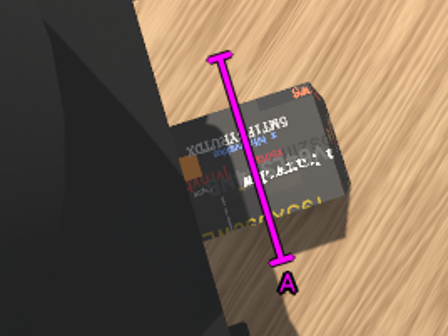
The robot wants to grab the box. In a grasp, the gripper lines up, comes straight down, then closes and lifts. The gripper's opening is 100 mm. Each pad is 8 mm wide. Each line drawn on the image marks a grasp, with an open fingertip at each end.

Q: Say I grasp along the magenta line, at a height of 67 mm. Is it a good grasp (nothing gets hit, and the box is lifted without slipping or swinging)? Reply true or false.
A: true
